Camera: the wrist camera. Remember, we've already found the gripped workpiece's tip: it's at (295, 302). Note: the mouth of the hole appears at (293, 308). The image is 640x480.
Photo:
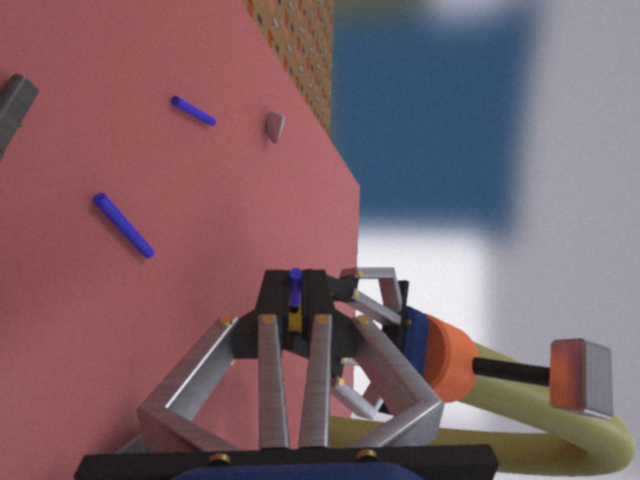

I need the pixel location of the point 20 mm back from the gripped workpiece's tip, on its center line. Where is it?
(295, 289)
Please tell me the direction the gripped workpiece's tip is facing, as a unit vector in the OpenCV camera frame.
[-0.06, 0.45, 0.89]
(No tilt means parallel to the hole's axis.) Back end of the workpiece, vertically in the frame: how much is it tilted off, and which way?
6°, up
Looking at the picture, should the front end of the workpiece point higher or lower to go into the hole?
higher
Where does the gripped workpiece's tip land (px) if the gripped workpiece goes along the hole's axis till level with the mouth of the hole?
(294, 312)
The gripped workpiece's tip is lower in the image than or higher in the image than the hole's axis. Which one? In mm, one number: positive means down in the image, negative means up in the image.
2.1
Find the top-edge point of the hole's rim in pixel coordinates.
(294, 303)
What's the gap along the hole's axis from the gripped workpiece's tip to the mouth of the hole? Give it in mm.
Can't tell exactly from nearly end-on: probably 11 to 36 mm. A look from the side would settle it.
